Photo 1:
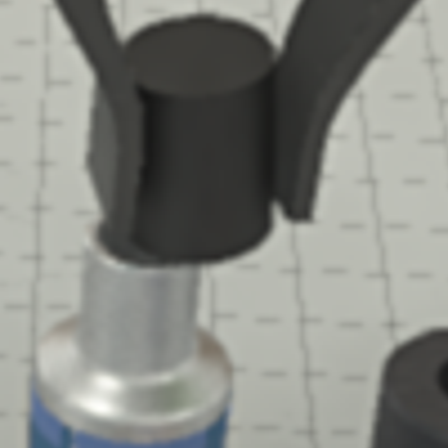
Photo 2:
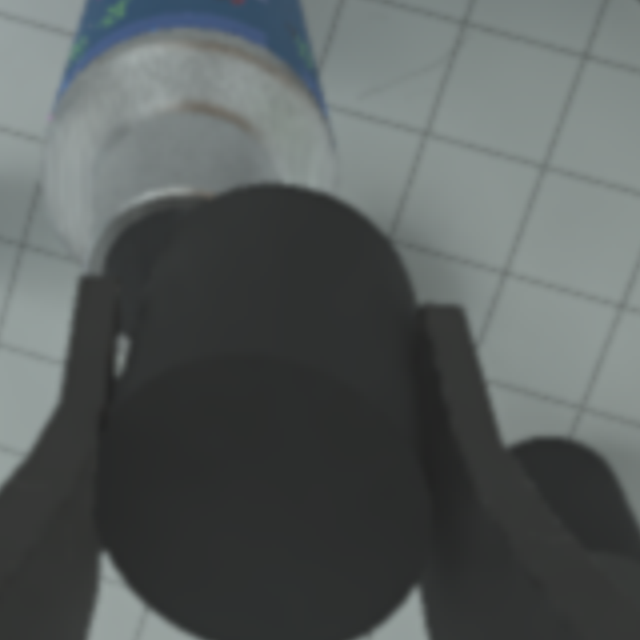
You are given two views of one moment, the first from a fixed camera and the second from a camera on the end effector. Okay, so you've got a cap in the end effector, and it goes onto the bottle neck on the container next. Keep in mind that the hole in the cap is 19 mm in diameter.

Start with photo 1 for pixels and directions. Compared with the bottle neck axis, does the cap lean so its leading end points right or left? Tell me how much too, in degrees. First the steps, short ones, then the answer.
Leading end at (199, 223)
20 mm back along its center line: (197, 110)
If it were straight, that would be at (210, 109)
The difference has a component of 13.5 px left
At about 6.95 px/mm, that's 13.5 / 6.95 = 1.9 mm
Its tail end leans asin(1.9 / 20) = 5° that way, so its leading end points right
Final answer: right, 5 degrees
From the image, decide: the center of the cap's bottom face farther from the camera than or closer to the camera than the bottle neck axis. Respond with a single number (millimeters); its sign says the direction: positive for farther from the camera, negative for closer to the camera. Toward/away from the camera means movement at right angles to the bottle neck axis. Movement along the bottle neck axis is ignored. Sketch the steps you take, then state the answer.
Photo 1: leading end at (199, 223), bottle neck at (144, 235)
Photo 2: leading end at (280, 304), bottle neck at (184, 286)
Let g be the gap along the axis, d the offset away from photo 1's camera, and s the offset to the right in photo 1
s ≈ 7.9 mm
In photo 1 it looks 2.5 mm out along the axis: 0.83 g + 0.56 d - 0.01 s = 2.5
In photo 2 it looks 1.0 mm out along the axis: 0.44 g - 0.85 d + 0.27 s = 1.0
Solving: g = 1.6 mm, d = 2.2 mm
Final answer: 2.2
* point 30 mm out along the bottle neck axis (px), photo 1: (159, 63)
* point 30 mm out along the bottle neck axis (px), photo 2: (178, 489)
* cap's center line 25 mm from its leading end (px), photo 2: (261, 469)
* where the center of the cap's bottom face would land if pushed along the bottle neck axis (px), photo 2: (279, 295)
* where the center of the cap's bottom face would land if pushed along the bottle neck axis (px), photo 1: (198, 232)
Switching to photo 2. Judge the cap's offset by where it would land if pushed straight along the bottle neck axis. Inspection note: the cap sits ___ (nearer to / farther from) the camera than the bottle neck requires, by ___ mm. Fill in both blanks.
Farther from, 0.9 mm
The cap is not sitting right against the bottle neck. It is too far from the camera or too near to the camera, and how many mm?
Too far from the camera, by 0.9 mm.
